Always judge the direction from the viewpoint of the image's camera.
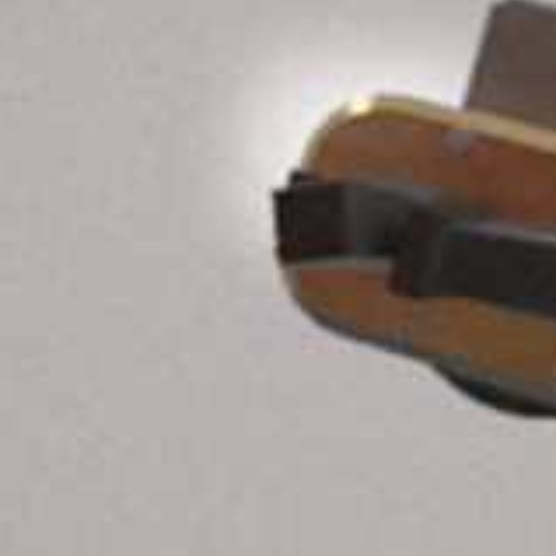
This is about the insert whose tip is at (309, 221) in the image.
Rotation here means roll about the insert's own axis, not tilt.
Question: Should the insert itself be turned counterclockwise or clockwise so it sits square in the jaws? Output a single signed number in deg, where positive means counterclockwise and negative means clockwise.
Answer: -23
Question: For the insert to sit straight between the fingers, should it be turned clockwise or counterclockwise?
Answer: Clockwise
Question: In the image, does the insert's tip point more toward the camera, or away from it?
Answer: Toward
